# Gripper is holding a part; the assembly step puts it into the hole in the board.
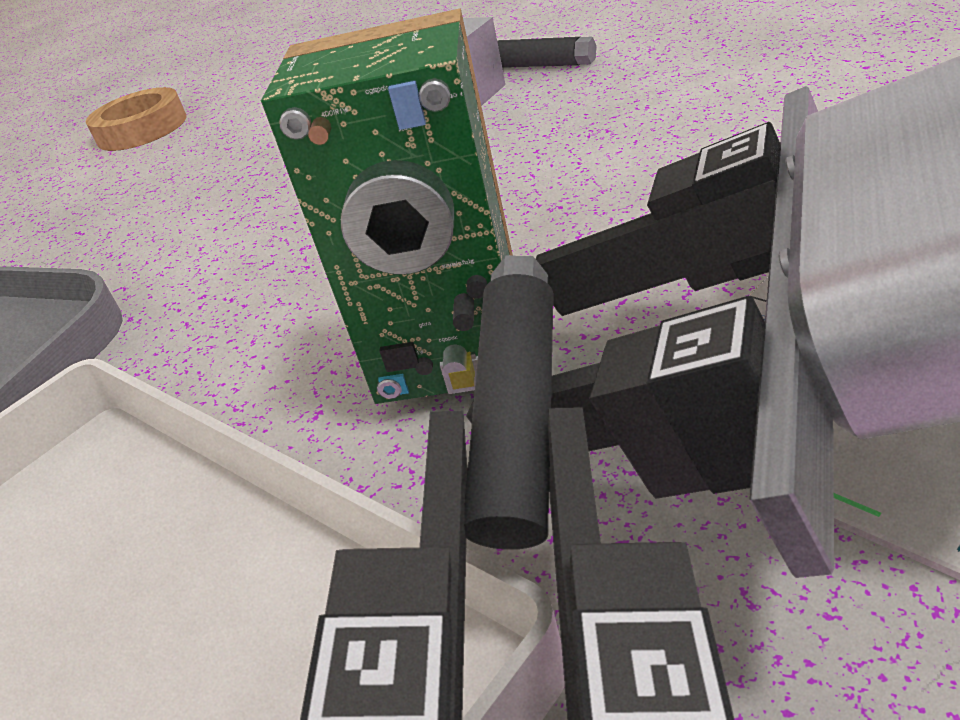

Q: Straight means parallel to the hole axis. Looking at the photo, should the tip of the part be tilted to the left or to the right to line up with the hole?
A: To the left.
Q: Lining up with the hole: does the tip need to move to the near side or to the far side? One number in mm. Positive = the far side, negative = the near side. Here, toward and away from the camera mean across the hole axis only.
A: -7
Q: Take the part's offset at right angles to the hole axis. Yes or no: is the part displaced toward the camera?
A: No
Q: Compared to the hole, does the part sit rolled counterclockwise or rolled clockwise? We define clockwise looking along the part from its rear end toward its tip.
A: Clockwise
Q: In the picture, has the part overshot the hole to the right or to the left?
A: It has overshot to the right.
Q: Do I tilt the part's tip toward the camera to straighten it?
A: No.
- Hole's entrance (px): (396, 227)
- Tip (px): (519, 272)
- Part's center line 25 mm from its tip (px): (514, 365)
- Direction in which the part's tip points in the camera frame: [0.07, -0.78, 0.62]
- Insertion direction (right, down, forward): [0.01, -0.63, 0.78]
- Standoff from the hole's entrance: 3 mm
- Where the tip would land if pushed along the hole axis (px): (519, 264)
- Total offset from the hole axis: 27 mm
